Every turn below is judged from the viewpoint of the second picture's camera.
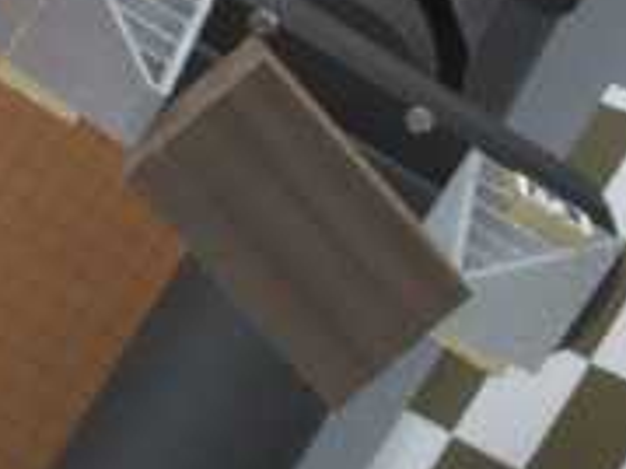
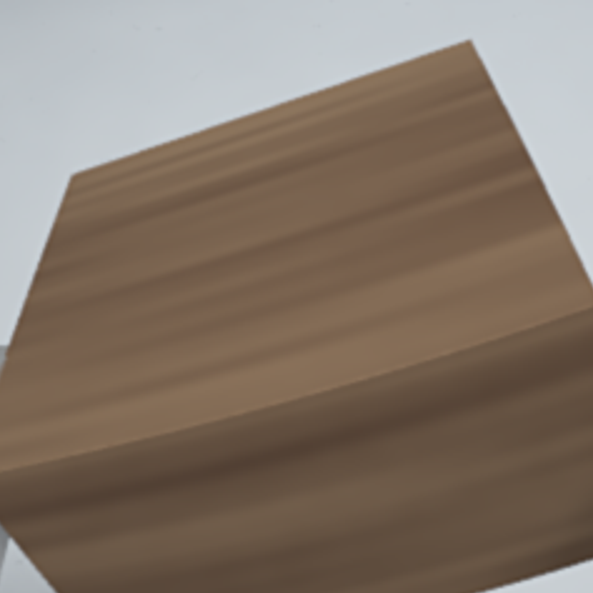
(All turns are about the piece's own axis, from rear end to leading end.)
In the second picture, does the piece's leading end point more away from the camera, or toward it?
Away
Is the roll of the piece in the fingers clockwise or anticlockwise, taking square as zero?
Anticlockwise
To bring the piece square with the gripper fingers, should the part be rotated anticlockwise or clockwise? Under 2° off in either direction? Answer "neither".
Clockwise
